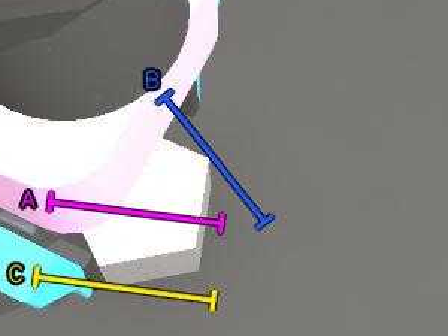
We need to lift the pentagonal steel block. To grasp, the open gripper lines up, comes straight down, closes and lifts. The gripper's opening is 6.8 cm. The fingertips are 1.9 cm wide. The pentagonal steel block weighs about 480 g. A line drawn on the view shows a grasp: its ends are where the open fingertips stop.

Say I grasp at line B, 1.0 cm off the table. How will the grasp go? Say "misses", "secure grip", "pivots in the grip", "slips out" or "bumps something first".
slips out
